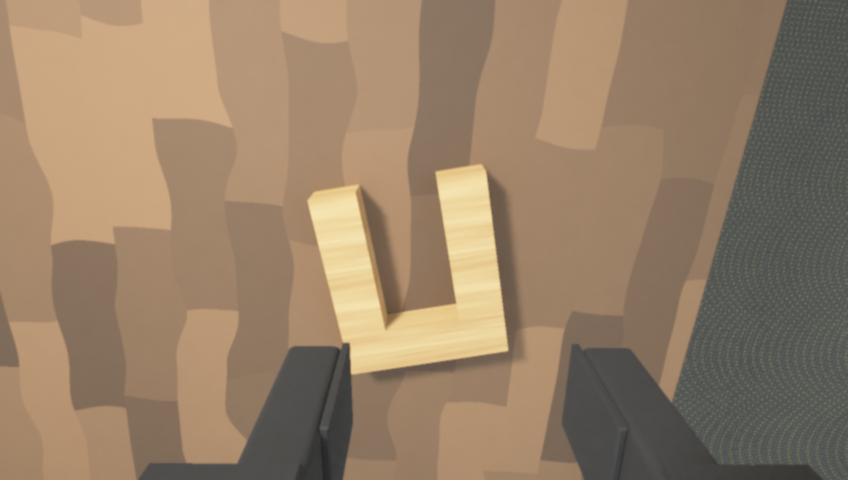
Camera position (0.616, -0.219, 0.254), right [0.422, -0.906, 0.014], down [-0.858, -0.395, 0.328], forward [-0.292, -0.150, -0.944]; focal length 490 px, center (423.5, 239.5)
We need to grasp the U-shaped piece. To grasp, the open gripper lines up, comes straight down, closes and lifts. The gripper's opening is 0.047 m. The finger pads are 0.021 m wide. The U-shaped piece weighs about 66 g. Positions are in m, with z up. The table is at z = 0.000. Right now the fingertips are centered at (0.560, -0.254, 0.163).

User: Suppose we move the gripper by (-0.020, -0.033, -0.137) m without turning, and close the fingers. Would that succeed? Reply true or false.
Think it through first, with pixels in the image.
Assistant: Open fingertips: (432, 273) and (525, 274)
Their height above the table: 0.027 m
Way in: clear.
Between the pads: nothing. They close 0.008 m short of it.
Answer: false

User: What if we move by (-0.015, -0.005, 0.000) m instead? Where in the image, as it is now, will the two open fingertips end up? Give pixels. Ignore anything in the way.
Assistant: (349, 441) and (553, 442)

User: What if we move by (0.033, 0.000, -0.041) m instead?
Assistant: (415, 202) and (584, 204)

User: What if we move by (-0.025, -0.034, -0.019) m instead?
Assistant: (438, 454) and (605, 455)

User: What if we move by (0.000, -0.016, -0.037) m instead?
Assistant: (417, 326) and (576, 327)

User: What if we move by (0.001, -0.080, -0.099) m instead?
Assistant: (553, 307) and (661, 308)

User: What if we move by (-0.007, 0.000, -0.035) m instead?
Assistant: (357, 330) and (518, 331)

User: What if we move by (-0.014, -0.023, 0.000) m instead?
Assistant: (422, 462) and (621, 463)
